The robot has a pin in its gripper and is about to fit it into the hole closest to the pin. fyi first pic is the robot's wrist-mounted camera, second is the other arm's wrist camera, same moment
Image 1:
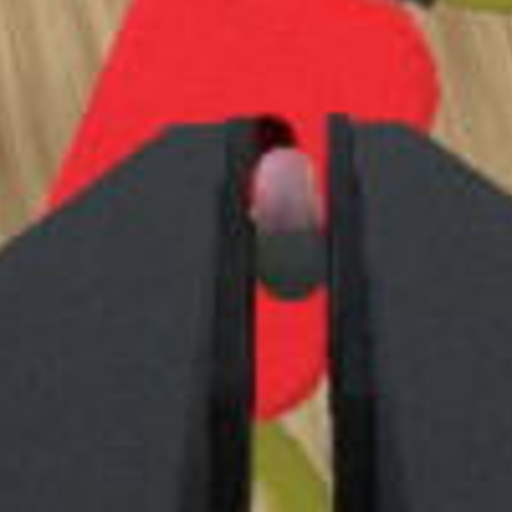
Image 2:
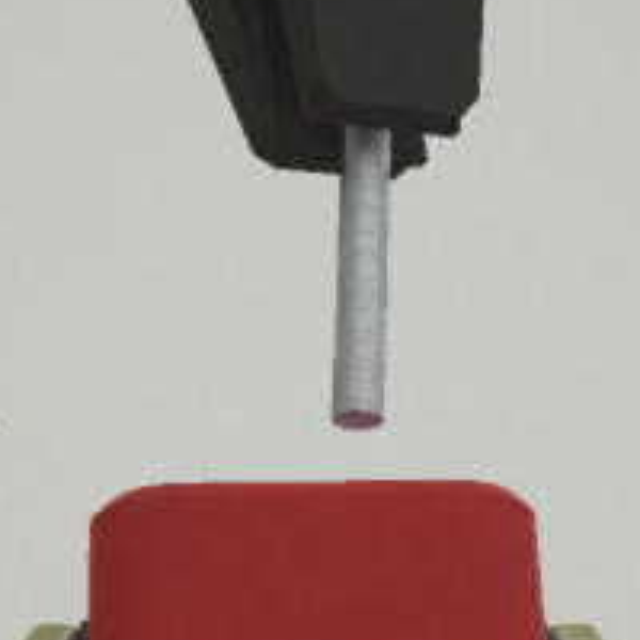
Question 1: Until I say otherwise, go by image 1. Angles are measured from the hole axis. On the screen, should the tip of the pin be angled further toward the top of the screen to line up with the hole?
Yes
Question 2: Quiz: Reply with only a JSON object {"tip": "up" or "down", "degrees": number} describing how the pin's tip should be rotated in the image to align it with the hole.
{"tip": "up", "degrees": 4}
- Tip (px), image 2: (357, 420)
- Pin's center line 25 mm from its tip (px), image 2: (365, 157)
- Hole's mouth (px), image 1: (267, 145)
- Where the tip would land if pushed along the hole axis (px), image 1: (284, 155)
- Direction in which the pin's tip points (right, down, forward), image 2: [-0.03, 0.92, -0.39]
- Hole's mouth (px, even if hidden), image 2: (362, 520)
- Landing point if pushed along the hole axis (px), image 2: (361, 514)
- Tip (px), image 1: (285, 178)
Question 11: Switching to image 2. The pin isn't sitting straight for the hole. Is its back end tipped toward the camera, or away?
Away
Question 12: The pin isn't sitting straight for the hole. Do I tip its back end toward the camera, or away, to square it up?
Toward
